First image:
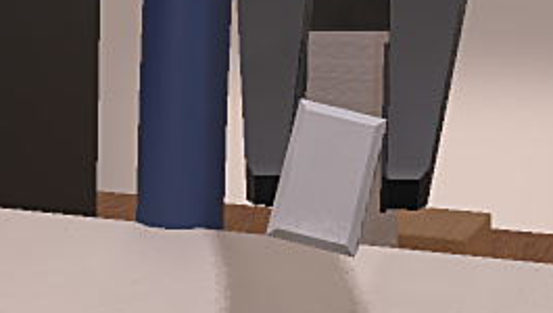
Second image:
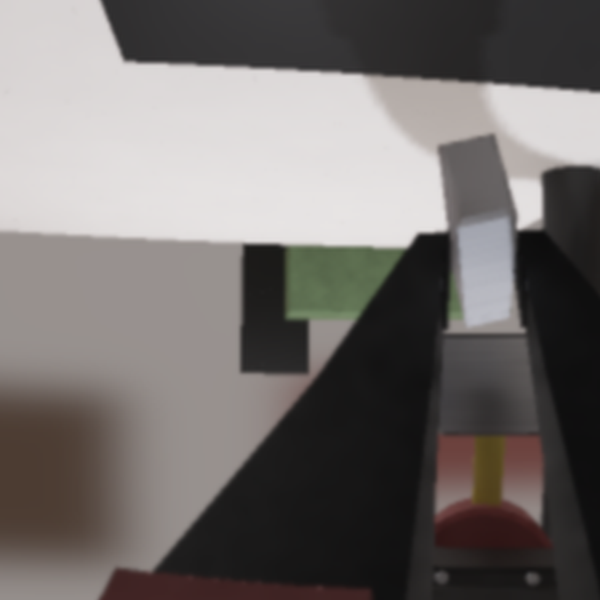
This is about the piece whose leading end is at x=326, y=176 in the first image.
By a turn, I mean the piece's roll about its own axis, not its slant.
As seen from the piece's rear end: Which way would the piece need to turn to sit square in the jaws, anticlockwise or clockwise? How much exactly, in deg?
12.1° clockwise
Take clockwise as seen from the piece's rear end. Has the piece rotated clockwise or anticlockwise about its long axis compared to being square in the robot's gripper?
Anticlockwise
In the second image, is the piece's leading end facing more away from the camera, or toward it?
Away
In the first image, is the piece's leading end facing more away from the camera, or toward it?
Toward
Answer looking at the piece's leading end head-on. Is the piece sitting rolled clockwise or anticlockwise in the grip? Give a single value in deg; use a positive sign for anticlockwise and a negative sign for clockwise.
-12.1
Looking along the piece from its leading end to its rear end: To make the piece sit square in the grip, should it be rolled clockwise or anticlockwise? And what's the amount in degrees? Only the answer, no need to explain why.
12.1° anticlockwise
